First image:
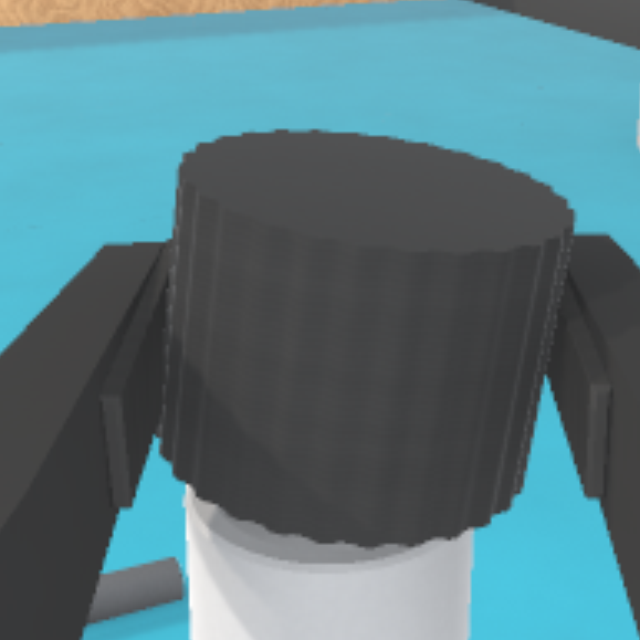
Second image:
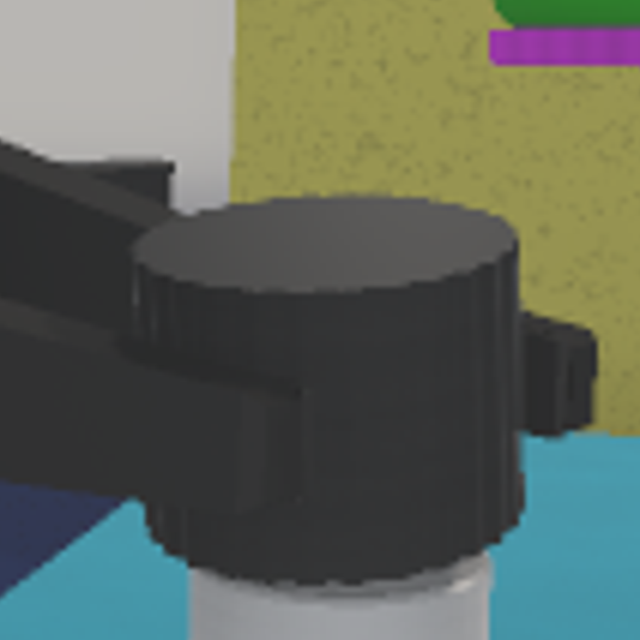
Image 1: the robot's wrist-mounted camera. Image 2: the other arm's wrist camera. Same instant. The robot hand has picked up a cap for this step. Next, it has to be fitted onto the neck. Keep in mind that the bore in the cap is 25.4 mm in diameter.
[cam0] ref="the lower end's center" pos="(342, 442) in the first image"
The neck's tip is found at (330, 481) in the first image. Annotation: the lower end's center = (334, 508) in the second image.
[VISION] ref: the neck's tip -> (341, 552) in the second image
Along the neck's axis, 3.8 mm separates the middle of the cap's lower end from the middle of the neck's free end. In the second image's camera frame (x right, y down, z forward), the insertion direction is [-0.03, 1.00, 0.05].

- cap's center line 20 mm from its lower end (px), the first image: (374, 215)
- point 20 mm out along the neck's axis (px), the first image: (330, 260)
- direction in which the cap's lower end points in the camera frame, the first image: [-0.13, 0.94, 0.32]
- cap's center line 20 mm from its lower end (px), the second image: (327, 271)
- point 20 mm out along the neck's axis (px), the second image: (349, 310)
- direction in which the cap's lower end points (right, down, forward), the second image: [0.02, 0.99, 0.16]
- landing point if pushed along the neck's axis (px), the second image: (333, 554)
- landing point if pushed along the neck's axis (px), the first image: (342, 481)
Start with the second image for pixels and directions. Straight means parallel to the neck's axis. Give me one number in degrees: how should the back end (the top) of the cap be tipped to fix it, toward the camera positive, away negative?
-6°
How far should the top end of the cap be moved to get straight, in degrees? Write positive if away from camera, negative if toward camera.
+6°
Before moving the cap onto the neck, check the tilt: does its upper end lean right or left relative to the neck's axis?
left
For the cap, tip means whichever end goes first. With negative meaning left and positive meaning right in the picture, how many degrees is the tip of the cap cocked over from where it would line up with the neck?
4°
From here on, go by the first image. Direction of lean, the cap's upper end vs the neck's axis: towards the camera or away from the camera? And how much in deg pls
away, 1 degree
